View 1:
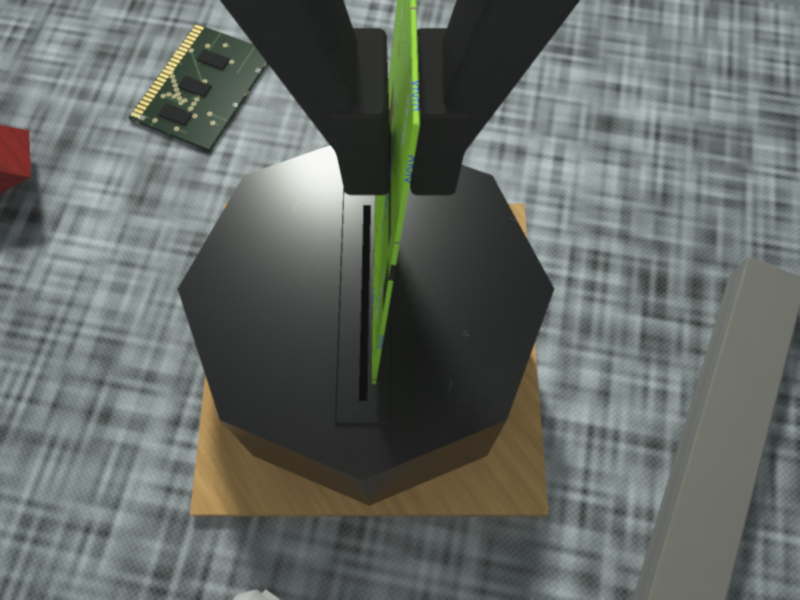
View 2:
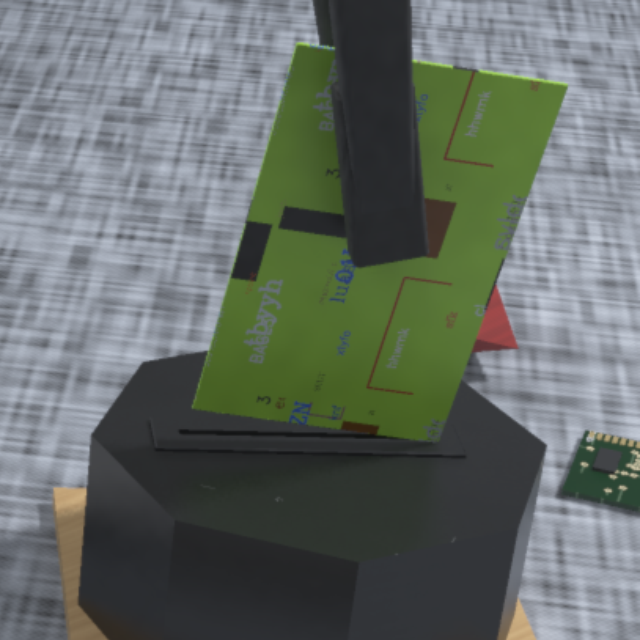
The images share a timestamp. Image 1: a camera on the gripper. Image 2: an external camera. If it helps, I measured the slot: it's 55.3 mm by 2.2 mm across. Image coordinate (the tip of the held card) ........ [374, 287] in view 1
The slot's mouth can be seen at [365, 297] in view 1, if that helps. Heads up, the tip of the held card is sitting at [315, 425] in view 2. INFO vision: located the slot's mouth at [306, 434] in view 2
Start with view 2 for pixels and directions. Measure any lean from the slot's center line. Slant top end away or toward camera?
away
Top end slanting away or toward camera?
toward
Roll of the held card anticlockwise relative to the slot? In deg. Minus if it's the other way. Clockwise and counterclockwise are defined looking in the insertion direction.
0
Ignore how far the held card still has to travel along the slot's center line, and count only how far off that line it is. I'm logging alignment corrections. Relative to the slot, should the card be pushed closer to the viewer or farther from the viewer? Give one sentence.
It should be pushed farther from the viewer.
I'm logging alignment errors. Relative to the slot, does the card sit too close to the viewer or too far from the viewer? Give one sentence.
It sits too close to the viewer.
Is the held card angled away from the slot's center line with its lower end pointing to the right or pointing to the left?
left
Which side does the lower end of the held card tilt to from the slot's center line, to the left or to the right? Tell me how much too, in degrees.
left, 9 degrees
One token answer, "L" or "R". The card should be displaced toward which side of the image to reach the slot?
L
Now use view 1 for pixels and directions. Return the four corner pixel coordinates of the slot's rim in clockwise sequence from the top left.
[363, 205], [371, 205], [367, 400], [358, 400]
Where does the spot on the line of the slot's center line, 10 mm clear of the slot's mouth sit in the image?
[363, 281]
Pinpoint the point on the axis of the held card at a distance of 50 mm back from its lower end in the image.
[392, 154]
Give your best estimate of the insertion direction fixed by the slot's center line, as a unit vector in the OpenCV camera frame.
[0.00, 0.39, 0.92]
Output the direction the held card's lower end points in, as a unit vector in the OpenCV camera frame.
[-0.10, 0.51, 0.85]
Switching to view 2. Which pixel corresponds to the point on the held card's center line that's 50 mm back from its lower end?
[380, 224]
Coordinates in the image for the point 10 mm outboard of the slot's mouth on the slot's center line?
[311, 394]
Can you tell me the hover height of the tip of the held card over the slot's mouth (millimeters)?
4 mm
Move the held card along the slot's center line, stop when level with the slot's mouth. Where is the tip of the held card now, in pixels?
[313, 440]
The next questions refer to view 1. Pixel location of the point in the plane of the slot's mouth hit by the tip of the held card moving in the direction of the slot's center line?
[375, 293]
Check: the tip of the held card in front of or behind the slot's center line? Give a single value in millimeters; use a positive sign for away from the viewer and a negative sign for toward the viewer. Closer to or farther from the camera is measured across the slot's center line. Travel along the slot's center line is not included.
1
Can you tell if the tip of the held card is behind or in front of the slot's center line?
behind
